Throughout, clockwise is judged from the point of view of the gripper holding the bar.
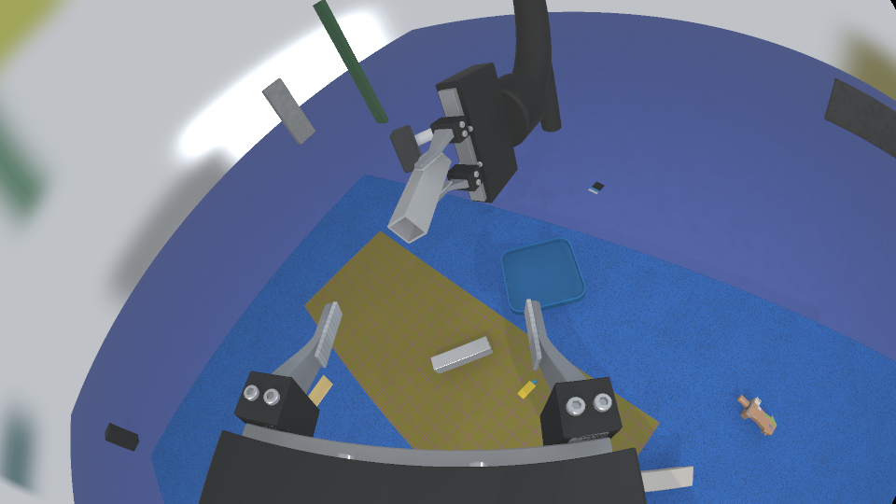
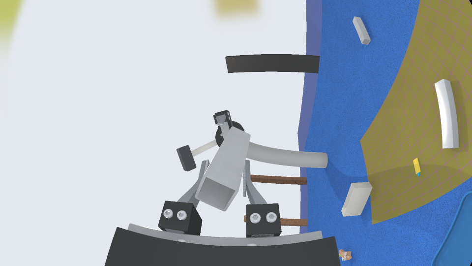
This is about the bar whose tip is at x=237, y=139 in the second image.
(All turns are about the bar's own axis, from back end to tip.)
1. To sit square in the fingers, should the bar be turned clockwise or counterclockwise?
counterclockwise
